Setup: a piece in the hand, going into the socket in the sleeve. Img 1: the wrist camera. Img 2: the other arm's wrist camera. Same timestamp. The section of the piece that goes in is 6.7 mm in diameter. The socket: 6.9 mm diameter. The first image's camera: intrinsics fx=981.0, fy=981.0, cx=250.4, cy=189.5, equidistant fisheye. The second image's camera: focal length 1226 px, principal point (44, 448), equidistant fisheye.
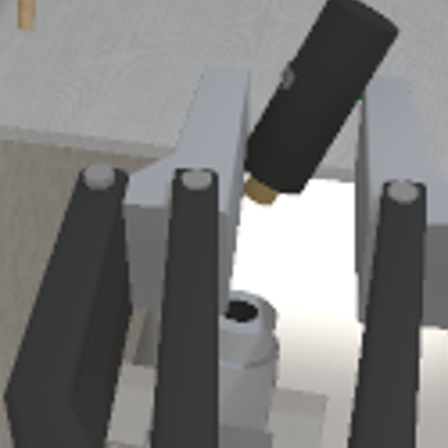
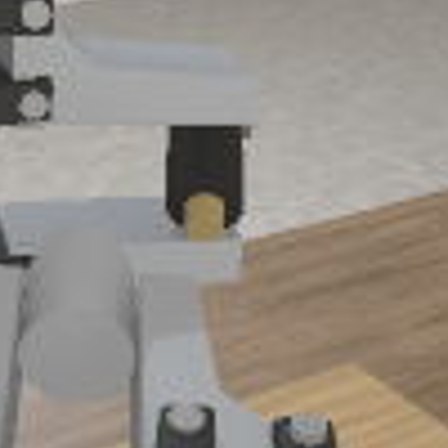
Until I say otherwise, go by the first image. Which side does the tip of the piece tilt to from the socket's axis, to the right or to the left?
Left

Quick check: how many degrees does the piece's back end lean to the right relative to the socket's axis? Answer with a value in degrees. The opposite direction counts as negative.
19

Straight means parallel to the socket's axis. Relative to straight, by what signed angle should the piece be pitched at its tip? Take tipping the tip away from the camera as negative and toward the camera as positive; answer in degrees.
-2°

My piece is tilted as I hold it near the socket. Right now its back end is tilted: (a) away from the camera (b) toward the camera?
a

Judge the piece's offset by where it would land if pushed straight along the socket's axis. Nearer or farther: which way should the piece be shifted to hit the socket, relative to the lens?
Nearer
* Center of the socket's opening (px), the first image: (238, 310)
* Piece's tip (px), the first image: (257, 196)
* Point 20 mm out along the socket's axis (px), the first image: (256, 212)
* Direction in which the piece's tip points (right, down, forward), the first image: [-0.47, 0.80, 0.38]
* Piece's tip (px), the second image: (204, 229)
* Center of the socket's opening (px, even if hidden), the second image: (81, 260)
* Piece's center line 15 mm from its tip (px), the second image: (204, 169)
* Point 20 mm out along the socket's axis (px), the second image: (84, 203)
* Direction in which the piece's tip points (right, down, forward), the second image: [-0.08, 0.85, -0.52]
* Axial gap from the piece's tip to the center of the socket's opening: 13 mm
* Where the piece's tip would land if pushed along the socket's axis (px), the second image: (209, 267)
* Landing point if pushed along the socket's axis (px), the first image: (247, 253)
